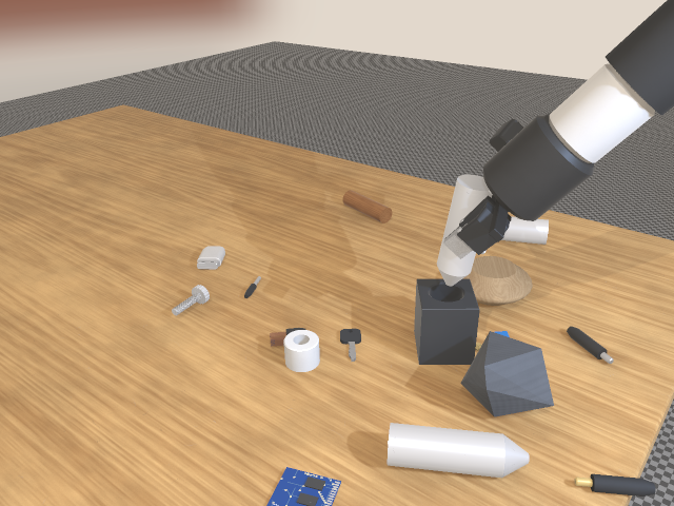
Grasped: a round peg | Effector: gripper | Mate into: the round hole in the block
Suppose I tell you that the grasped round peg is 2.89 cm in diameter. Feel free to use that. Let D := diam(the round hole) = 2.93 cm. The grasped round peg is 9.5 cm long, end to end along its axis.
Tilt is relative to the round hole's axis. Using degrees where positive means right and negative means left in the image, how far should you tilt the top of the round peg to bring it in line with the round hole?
-8°

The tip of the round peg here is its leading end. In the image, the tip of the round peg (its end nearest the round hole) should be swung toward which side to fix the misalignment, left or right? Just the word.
right

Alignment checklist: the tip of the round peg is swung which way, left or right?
left

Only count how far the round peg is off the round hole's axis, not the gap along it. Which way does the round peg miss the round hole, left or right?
right

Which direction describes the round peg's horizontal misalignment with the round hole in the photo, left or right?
Right

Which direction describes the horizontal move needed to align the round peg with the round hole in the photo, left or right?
Left
